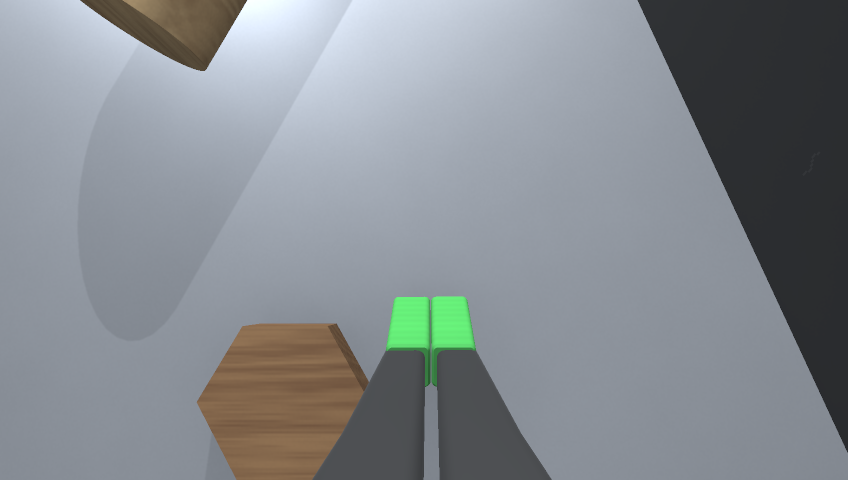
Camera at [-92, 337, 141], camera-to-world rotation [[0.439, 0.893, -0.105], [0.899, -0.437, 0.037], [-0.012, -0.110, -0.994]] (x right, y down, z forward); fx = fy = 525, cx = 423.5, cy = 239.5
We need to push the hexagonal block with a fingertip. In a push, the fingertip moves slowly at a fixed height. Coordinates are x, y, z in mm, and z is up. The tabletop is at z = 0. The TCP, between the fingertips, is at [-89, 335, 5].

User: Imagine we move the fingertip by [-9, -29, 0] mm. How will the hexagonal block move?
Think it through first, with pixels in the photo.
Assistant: The push goes from [430, 314] to [312, 331].
In the photo, it goes mostly left.
The center of mass is at [289, 397].
The push's line passes above the center of mass.
Pushing left, above the center of mass, turns it counterclockwise.
Answer: It slides, and turns counterclockwise by about 30° (seen from above).
